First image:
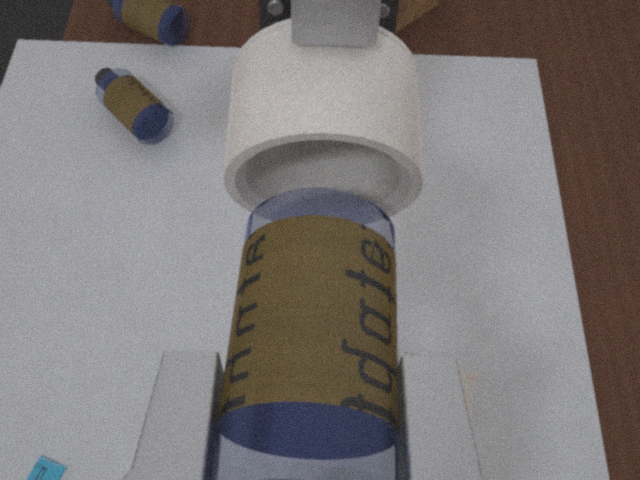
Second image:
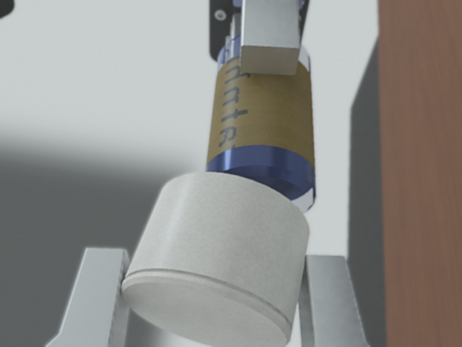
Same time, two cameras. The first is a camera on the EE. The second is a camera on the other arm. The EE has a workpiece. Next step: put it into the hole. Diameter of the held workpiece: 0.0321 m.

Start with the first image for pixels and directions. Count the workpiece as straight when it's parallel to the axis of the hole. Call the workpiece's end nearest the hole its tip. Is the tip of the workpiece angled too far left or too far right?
Too far right
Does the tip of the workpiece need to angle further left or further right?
Further left
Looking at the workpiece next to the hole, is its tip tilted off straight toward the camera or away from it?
Its tip is tilted off away from the camera.
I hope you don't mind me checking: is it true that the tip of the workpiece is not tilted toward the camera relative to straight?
Yes
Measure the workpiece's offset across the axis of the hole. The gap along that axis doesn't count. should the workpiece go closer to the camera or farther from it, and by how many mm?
closer to the camera, 5.6 mm
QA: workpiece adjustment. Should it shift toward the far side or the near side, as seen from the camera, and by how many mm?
Near side, 5.6 mm
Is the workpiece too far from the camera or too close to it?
Too far from the camera, by 5.6 mm.
